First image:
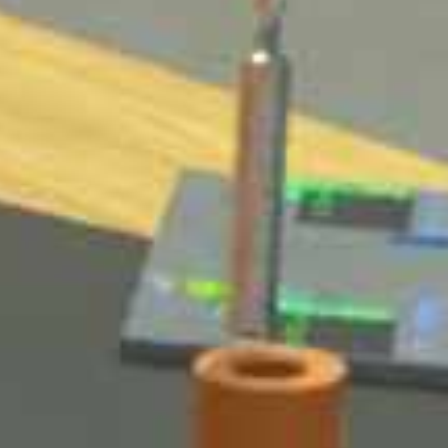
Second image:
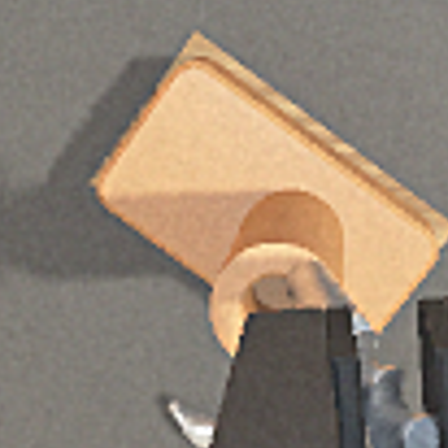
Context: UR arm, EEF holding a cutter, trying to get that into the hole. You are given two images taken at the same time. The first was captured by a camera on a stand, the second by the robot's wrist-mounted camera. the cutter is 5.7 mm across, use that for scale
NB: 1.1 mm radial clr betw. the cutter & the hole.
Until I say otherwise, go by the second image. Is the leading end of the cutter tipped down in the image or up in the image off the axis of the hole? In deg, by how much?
Down, 1°

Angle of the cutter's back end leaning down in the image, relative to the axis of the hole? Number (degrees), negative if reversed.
-1

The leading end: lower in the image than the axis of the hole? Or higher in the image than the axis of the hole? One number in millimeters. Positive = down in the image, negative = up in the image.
-3.8

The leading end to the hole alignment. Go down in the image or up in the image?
Down

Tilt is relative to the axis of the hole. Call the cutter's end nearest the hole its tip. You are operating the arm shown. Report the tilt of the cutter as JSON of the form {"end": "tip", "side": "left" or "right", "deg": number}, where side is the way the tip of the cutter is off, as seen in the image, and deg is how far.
{"end": "tip", "side": "left", "deg": 9}

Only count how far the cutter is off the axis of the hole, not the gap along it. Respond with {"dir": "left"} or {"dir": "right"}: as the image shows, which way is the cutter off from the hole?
{"dir": "right"}

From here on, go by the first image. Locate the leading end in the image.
(249, 333)

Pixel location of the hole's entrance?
(270, 366)

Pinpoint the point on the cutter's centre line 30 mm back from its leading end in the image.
(265, 54)

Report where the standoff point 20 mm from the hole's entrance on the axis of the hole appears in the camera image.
(274, 184)

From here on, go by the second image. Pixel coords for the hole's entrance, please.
(276, 308)

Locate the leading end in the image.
(308, 282)

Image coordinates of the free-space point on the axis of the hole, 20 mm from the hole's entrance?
(267, 349)

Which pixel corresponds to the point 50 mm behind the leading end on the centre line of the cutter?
(380, 393)

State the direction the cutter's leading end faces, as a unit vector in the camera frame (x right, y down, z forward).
[-0.03, -0.25, 0.97]

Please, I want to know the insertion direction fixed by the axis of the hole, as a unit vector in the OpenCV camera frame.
[0.11, -0.26, 0.96]

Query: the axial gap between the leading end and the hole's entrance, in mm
2.1 mm

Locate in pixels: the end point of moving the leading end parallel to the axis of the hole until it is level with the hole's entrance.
(309, 279)

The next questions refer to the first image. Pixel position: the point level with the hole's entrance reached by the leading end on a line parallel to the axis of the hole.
(249, 352)

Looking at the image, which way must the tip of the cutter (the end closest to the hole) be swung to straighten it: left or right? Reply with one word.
right

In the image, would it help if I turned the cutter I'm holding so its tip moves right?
Yes
